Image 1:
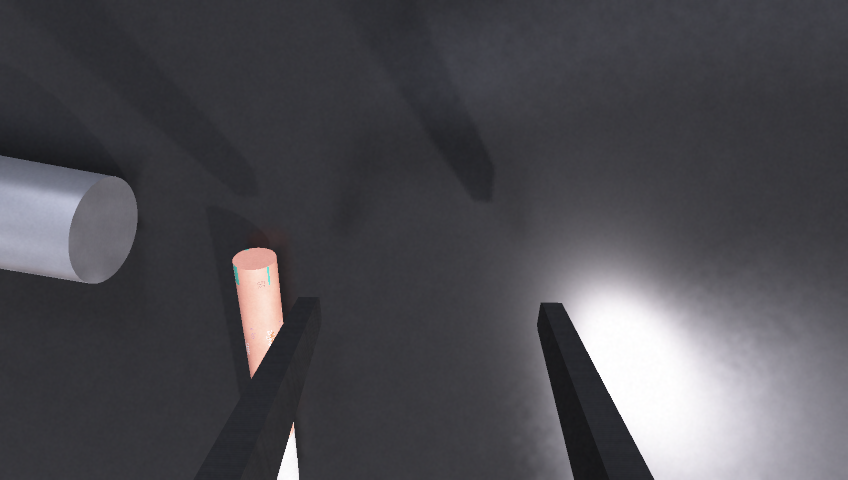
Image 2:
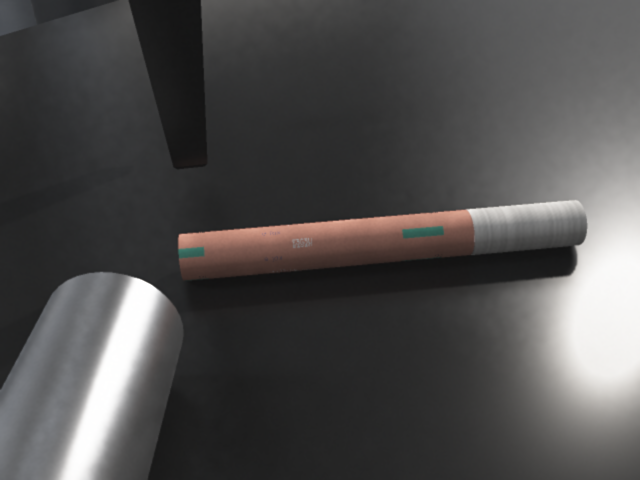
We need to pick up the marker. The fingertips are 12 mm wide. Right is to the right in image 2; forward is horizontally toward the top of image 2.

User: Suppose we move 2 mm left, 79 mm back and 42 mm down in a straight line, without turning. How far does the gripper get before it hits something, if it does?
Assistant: About 28 mm
